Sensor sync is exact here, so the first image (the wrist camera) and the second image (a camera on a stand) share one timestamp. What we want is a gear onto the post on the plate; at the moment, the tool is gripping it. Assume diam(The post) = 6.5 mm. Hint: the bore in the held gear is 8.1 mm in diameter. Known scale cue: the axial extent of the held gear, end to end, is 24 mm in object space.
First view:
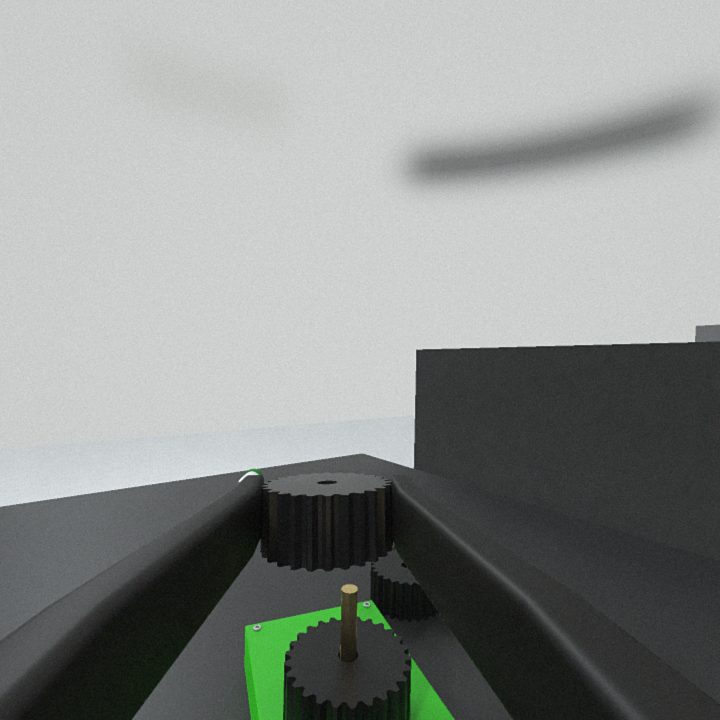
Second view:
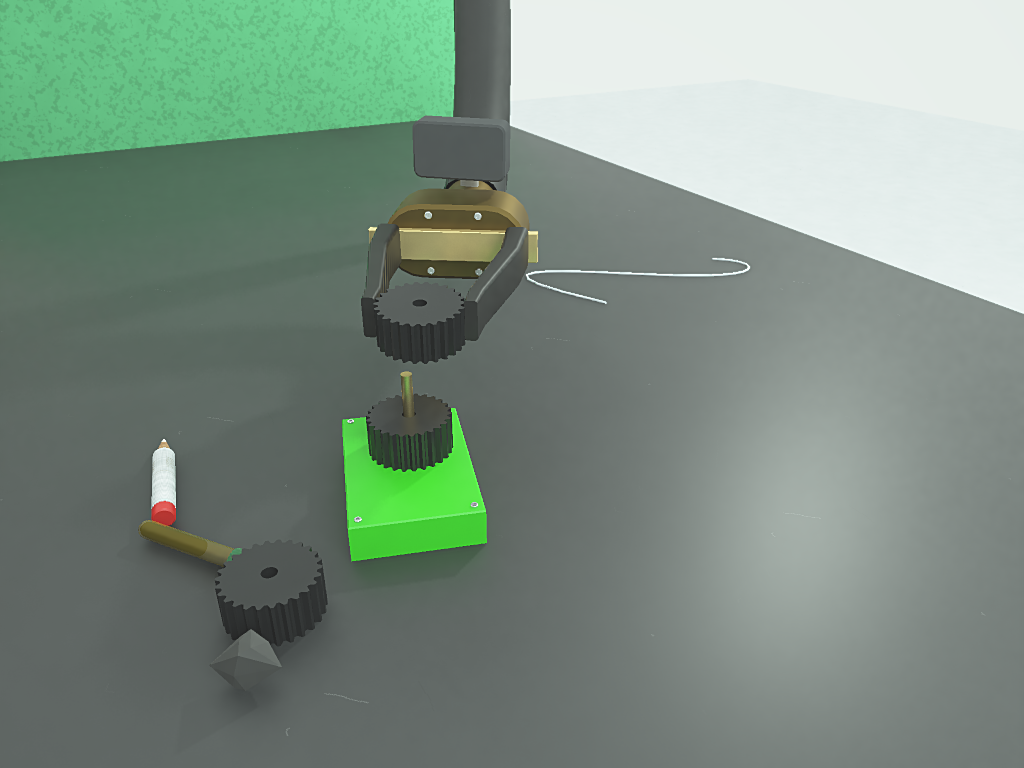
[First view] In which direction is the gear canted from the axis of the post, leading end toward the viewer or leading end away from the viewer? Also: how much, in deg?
toward, 6.3 degrees

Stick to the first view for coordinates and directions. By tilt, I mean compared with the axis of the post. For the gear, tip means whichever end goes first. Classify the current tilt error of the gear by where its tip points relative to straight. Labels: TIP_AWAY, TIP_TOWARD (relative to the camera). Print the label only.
TIP_TOWARD

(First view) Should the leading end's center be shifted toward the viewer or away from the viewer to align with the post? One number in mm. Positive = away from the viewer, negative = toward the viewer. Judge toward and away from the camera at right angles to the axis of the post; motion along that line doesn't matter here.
5.4

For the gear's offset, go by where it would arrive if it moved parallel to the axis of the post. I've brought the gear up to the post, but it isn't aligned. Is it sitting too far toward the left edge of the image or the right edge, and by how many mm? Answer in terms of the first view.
The left edge, 9.0 mm

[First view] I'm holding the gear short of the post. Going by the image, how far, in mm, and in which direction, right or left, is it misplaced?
9.0 mm, left
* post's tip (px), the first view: (349, 588)
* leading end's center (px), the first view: (327, 545)
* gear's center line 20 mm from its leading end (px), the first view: (327, 492)
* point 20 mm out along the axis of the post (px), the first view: (350, 538)
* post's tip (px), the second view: (406, 374)
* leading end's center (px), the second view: (421, 339)
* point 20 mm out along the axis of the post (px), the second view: (403, 342)
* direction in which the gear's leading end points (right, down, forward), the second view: [-0.02, 0.82, 0.57]
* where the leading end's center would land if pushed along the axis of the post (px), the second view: (423, 370)
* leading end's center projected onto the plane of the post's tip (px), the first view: (326, 596)
